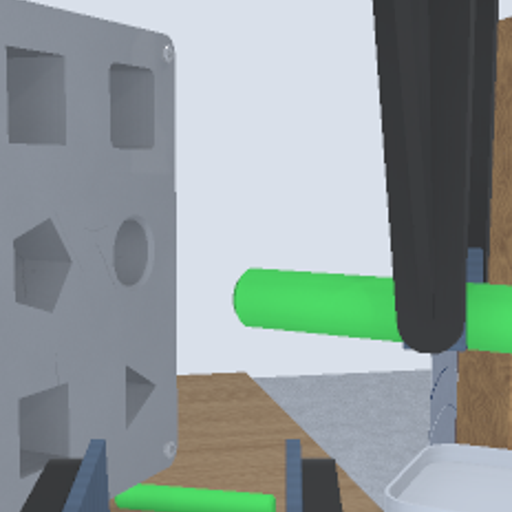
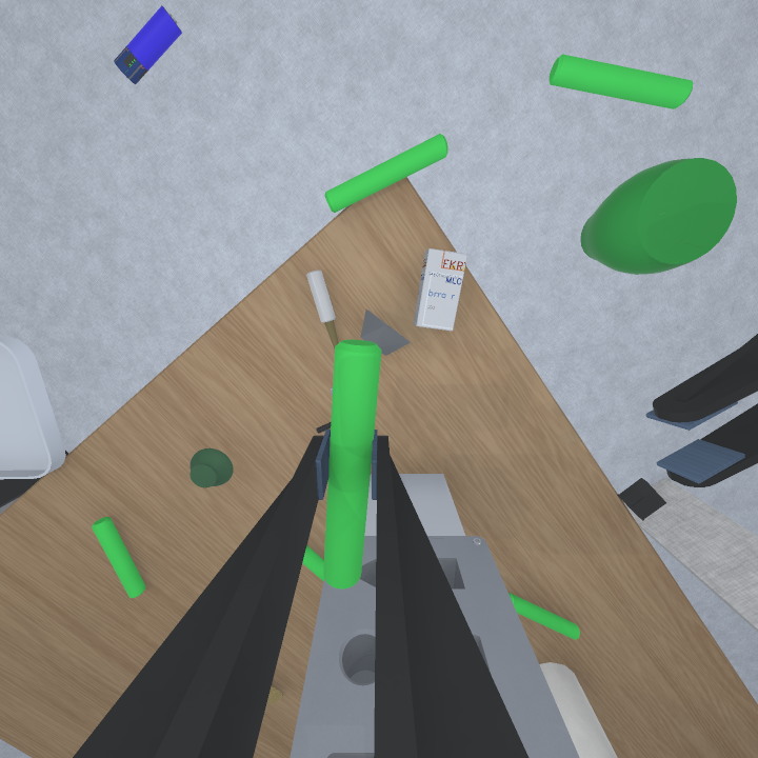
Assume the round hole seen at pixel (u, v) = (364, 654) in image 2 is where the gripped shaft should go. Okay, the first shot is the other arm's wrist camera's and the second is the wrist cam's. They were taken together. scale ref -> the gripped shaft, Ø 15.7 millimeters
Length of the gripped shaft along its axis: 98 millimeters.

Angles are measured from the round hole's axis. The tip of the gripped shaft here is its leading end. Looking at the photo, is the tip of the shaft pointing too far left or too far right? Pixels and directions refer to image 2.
It's pointing too far left.

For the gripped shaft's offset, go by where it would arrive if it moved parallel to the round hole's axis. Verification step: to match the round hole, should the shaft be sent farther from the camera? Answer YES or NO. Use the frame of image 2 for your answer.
NO

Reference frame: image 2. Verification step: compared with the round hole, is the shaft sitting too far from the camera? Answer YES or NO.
YES

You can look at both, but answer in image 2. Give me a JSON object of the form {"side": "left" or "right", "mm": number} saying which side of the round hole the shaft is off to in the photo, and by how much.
{"side": "left", "mm": 8.0}
